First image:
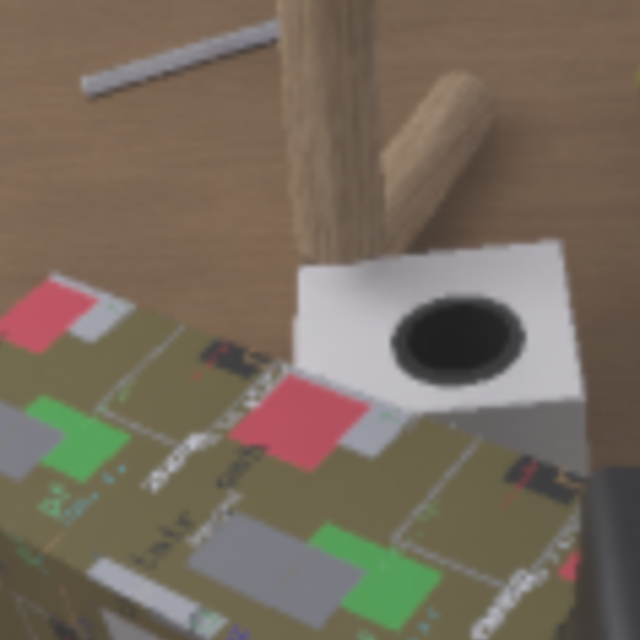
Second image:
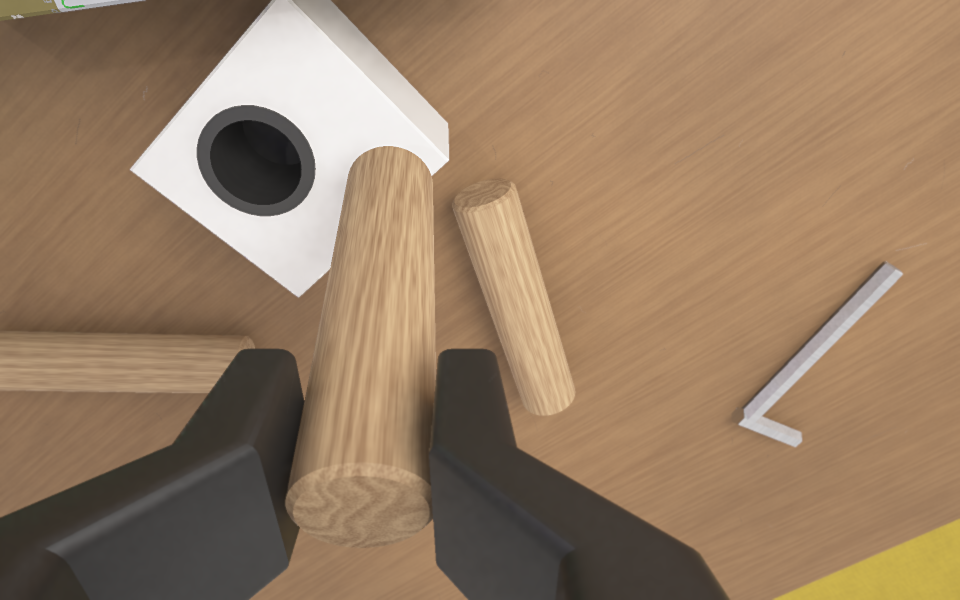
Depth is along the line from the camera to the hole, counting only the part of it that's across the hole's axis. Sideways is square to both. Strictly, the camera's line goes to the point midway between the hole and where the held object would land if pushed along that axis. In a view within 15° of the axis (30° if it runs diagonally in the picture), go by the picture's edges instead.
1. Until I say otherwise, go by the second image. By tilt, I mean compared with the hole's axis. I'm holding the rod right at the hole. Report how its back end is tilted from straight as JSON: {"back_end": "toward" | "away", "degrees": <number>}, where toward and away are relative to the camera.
{"back_end": "away", "degrees": 7}
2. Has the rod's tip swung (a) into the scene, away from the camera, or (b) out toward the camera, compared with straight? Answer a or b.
b
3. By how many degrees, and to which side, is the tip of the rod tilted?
5° to the left
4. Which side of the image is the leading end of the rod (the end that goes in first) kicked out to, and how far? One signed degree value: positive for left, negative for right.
5°
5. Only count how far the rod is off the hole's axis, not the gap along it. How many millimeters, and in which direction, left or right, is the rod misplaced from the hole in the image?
28 mm, right
